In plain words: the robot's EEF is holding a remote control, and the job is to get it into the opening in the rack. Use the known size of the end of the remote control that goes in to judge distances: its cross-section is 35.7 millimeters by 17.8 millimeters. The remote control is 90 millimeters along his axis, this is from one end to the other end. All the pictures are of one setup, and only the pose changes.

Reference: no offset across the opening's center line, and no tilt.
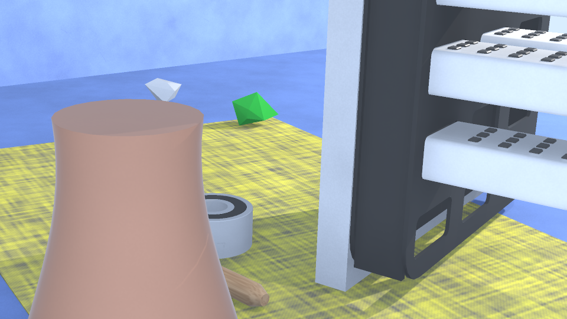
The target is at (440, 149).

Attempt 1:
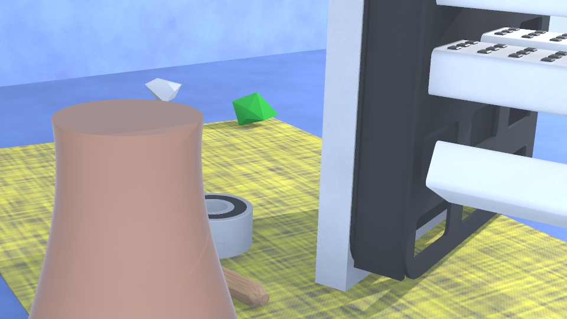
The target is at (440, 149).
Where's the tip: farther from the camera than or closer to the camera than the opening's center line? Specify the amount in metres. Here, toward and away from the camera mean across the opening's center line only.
0.0199 m closer
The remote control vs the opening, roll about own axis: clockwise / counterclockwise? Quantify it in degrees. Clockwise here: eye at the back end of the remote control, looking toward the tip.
27.7° clockwise
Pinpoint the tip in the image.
(443, 172)
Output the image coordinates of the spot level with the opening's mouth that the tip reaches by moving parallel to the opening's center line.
(418, 167)
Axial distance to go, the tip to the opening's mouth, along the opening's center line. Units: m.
0.0107 m

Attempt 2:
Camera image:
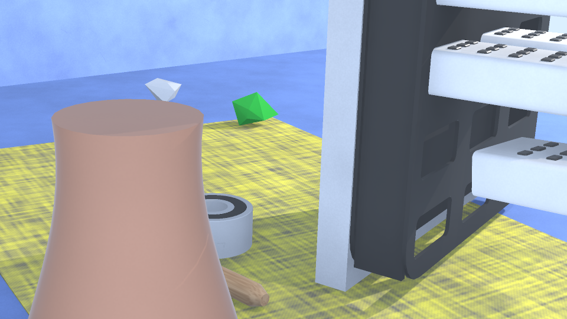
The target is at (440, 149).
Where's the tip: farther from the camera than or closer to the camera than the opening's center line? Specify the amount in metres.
0.0029 m closer
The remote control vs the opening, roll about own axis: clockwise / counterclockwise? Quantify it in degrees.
0.0°
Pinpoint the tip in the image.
(499, 165)
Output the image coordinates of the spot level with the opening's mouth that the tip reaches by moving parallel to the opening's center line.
(437, 153)
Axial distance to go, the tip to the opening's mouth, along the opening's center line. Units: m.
0.0261 m

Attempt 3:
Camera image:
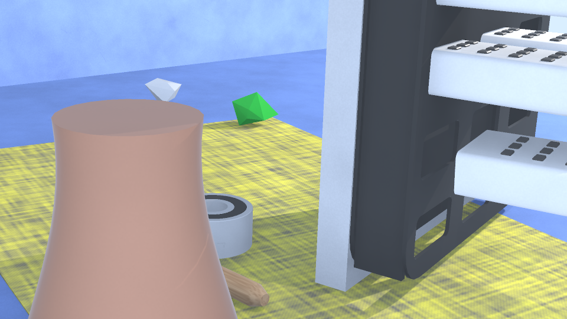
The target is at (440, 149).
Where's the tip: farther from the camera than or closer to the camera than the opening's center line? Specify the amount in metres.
0.0026 m closer
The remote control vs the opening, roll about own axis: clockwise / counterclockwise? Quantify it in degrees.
3.6° counterclockwise
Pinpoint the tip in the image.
(471, 161)
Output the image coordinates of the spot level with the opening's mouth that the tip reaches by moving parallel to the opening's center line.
(437, 154)
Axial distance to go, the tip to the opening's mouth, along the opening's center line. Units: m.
0.0148 m

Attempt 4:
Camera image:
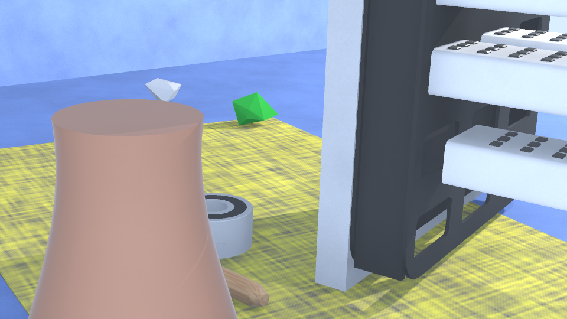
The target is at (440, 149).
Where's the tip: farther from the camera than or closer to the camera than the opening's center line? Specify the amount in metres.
0.0001 m closer
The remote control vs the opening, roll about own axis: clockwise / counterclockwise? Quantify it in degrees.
0.0°
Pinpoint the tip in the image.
(460, 153)
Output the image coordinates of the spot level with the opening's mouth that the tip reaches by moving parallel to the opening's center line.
(440, 149)
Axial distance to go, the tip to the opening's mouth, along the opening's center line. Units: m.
0.0087 m

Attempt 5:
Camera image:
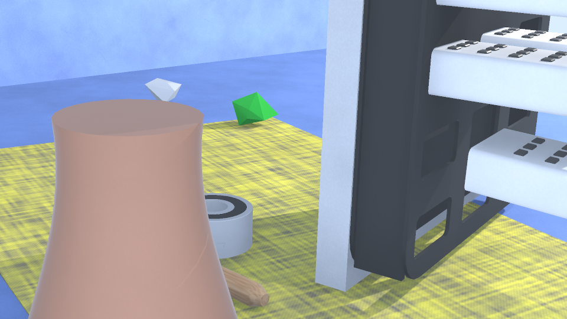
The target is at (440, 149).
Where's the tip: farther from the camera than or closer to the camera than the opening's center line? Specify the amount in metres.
0.0004 m closer
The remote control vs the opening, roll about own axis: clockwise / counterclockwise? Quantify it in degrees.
2.9° counterclockwise
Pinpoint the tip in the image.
(485, 158)
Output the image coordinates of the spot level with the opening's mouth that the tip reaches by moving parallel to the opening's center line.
(440, 149)
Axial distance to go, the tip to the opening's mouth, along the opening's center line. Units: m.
0.0194 m

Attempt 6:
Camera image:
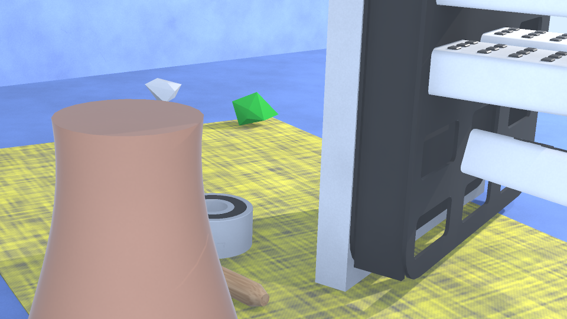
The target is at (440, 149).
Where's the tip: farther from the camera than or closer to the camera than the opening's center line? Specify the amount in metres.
0.0015 m farther
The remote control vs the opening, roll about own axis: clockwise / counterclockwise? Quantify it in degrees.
16.2° clockwise
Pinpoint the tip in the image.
(491, 155)
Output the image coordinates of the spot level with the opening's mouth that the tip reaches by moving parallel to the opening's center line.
(442, 145)
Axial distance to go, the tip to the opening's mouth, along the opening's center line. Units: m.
0.0210 m

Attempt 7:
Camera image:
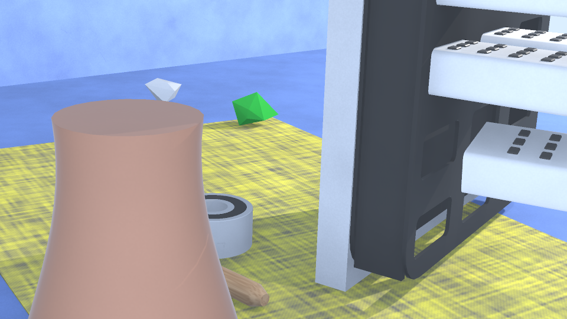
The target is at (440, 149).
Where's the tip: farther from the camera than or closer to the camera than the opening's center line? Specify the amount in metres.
0.0000 m
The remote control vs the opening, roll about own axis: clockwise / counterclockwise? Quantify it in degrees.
9.1° counterclockwise
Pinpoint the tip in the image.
(474, 156)
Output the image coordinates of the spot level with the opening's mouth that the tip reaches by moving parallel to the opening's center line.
(440, 149)
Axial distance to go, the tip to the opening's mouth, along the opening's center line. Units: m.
0.0147 m
